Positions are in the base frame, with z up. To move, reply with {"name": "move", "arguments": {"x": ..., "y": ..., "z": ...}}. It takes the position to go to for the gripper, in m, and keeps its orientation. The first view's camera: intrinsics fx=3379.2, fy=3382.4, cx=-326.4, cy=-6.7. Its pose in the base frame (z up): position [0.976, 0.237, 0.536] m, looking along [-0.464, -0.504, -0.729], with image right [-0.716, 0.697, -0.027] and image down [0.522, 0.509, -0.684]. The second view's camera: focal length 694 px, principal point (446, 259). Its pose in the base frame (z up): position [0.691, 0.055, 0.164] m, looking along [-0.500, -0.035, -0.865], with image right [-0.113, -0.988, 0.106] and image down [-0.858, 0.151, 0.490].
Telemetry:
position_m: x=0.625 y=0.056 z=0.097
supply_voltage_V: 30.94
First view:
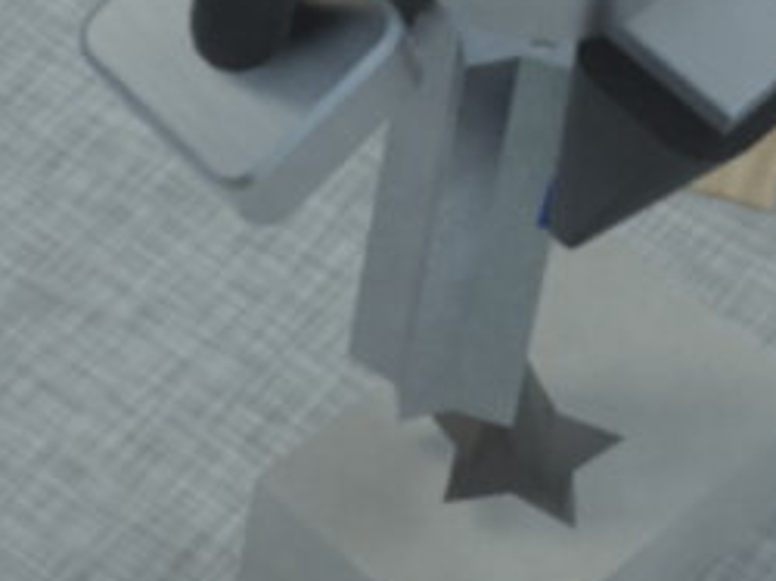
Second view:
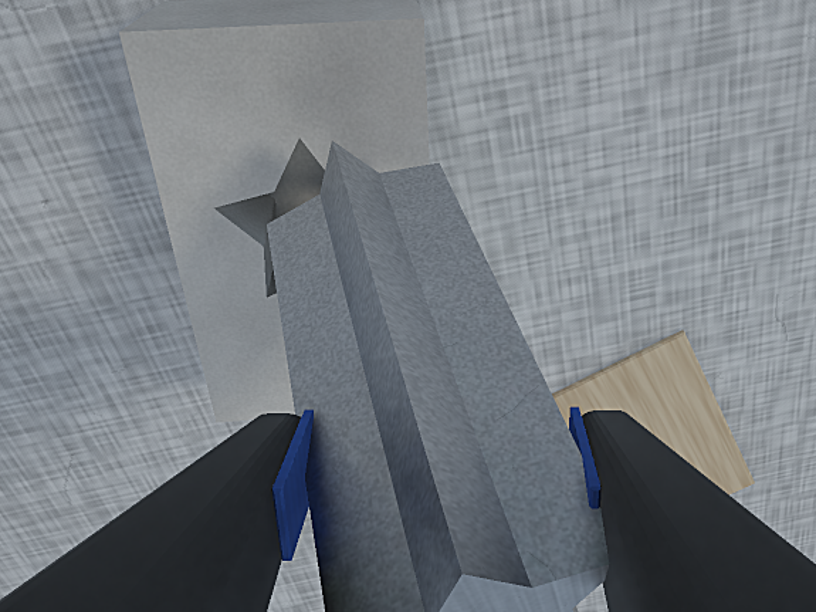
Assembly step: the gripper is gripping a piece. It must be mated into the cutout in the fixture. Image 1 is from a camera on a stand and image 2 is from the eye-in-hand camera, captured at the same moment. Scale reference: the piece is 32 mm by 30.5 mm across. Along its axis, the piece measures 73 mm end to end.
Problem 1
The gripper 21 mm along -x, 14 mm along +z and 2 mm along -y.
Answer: {"name": "move", "arguments": {"x": 0.604, "y": 0.054, "z": 0.111}}
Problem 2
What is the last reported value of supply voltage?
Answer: 30.94 V
